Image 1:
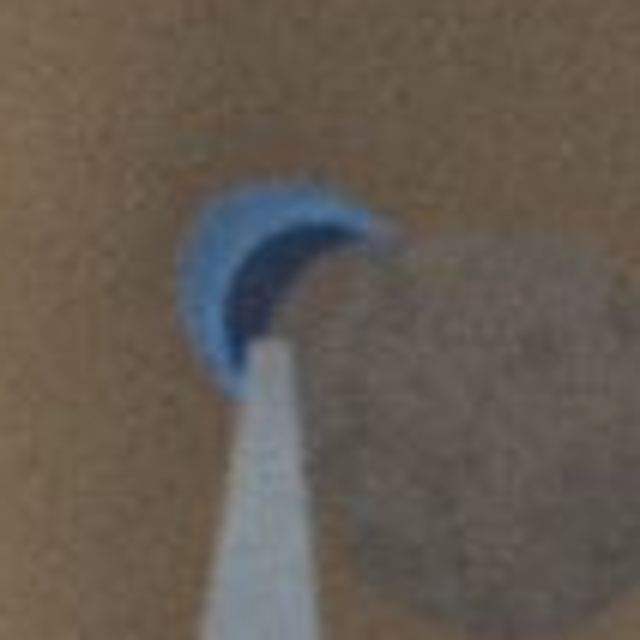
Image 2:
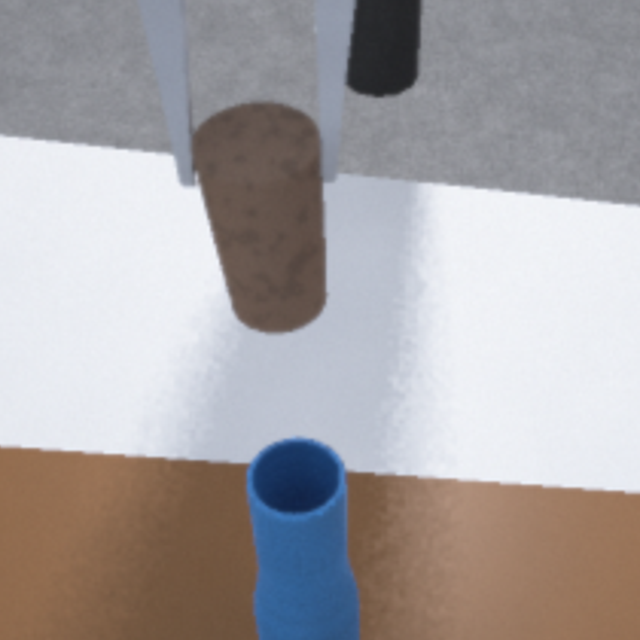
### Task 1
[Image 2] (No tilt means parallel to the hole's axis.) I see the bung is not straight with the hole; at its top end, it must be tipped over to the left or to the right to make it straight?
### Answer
It must be tipped to the right.
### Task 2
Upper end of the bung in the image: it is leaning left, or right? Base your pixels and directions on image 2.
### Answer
left
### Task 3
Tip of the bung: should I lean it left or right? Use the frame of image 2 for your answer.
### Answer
Left.
